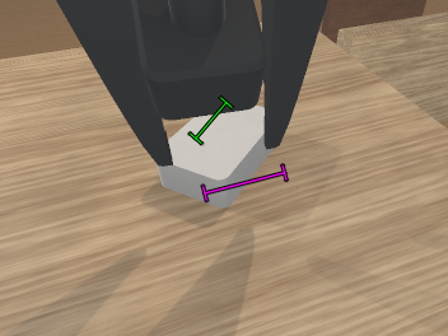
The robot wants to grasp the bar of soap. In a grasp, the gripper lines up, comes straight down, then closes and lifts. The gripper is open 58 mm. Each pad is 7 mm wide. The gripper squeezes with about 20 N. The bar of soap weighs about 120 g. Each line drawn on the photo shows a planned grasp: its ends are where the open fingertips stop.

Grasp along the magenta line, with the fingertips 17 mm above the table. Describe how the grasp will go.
A finger catches its edge, and pushes it aside.
